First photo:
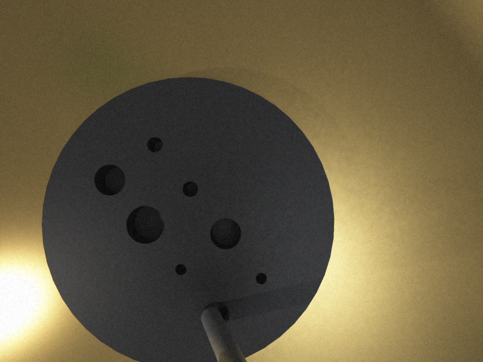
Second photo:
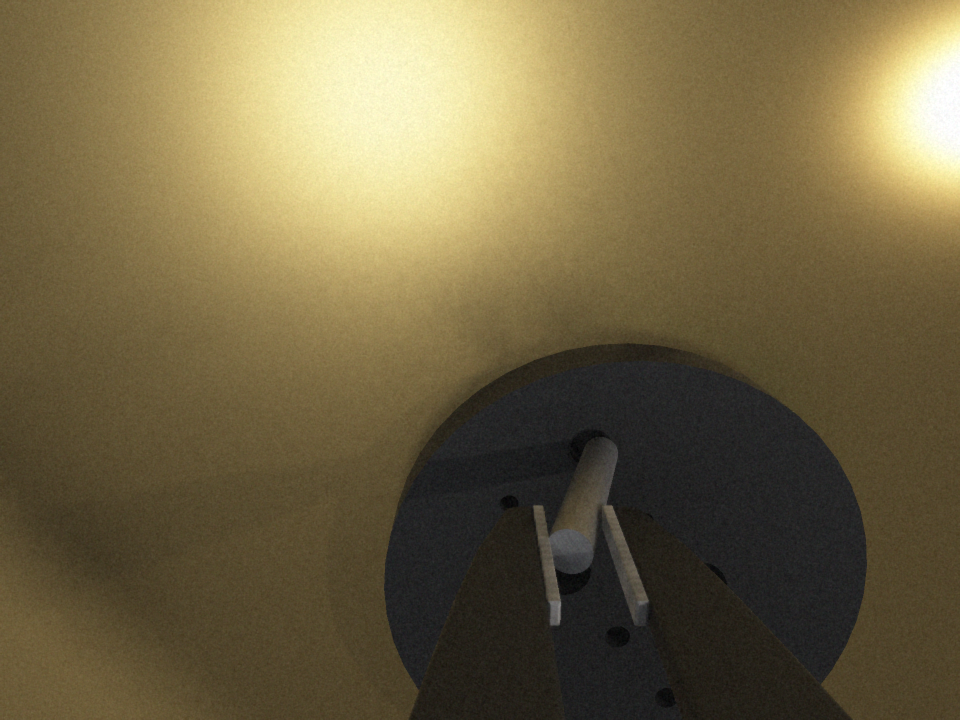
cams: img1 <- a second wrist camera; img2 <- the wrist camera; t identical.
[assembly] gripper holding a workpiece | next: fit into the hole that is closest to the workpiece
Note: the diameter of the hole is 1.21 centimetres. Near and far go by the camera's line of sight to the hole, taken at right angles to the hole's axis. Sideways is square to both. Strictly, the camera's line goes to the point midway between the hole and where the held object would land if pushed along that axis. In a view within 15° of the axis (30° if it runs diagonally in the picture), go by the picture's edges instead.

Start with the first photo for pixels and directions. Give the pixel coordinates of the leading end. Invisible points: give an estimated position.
(210, 316)
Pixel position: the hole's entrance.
(216, 314)
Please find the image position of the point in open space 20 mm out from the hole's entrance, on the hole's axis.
(214, 329)
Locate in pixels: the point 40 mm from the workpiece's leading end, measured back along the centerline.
(229, 355)
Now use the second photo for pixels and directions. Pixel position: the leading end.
(600, 453)
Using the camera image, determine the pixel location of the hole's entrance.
(590, 449)
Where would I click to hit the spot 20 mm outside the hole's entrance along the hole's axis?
(600, 478)
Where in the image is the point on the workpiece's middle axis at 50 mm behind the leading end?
(579, 519)
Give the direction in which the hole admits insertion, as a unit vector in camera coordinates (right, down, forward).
[0.00, -0.28, 0.96]
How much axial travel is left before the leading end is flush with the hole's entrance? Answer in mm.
3 mm
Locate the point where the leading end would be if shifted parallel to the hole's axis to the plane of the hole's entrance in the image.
(599, 449)
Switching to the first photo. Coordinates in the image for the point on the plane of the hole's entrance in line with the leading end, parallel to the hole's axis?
(211, 315)
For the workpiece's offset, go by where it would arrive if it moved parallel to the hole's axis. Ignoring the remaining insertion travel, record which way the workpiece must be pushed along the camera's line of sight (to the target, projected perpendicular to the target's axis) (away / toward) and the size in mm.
Toward, 1 mm
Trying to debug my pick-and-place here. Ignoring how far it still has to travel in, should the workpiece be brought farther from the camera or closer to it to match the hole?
Closer
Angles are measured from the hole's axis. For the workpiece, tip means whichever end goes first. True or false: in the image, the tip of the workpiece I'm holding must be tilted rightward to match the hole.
True
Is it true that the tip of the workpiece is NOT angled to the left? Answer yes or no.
no
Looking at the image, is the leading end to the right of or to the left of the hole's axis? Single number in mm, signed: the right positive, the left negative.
-3
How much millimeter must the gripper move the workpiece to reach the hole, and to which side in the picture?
3 mm to the right
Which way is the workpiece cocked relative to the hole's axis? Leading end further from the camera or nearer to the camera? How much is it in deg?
Nearer, 1°
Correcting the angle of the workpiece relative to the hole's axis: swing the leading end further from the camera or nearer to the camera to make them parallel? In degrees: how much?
Further, 1°
